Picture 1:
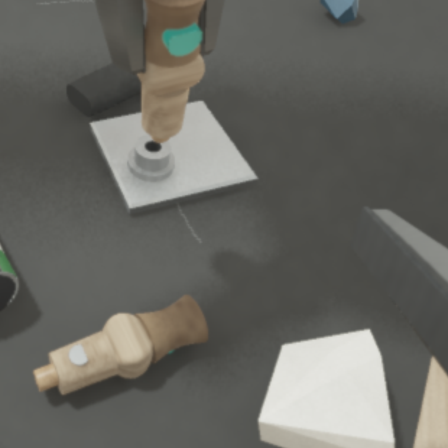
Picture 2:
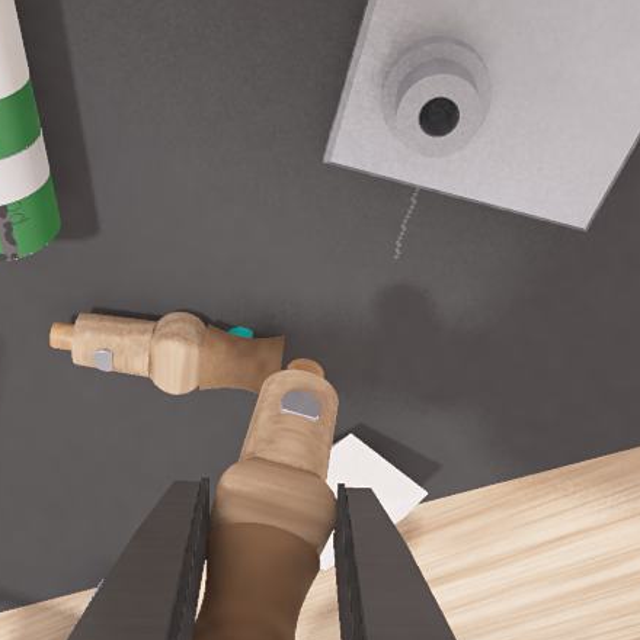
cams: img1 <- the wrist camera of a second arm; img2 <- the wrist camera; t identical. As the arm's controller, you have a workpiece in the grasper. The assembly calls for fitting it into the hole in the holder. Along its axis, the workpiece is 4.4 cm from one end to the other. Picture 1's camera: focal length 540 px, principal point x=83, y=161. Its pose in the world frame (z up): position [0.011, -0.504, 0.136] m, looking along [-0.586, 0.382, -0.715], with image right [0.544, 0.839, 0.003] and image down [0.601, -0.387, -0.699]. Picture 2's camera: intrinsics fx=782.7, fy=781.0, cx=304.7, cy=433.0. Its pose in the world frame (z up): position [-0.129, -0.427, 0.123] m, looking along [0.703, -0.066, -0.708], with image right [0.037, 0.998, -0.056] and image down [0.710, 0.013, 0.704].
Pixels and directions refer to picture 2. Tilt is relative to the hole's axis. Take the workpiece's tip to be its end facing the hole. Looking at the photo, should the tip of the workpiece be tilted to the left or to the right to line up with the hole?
To the left.
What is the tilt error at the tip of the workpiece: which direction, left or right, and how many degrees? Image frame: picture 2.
Right, 6°
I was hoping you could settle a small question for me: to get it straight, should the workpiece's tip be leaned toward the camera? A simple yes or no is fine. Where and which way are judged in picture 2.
No
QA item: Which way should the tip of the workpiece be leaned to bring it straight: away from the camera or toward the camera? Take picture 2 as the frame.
The tip should be leaned 4° away from the camera.
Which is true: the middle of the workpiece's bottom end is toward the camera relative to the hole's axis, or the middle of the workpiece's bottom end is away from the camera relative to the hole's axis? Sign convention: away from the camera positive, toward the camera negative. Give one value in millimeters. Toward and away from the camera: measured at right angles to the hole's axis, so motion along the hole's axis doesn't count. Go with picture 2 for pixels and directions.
20.4
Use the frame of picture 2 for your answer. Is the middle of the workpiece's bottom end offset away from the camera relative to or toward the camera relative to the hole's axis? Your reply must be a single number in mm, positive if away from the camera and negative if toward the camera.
20.4
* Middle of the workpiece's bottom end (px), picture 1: x=160, y=135
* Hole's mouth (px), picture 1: x=153, y=146
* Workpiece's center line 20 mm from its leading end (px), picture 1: x=166, y=77
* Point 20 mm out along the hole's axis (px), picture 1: x=159, y=98
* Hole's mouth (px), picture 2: x=438, y=117
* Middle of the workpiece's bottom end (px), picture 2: x=305, y=371
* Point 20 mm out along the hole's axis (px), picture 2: x=449, y=186
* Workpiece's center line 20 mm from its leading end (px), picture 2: x=277, y=492
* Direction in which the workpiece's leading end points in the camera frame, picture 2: [0.16, -0.75, 0.64]
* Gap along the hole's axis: 30.1 mm
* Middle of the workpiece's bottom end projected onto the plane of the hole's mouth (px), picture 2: x=316, y=249
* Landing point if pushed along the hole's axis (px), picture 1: x=149, y=211
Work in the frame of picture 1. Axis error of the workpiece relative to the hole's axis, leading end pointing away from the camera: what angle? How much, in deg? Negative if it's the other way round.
7
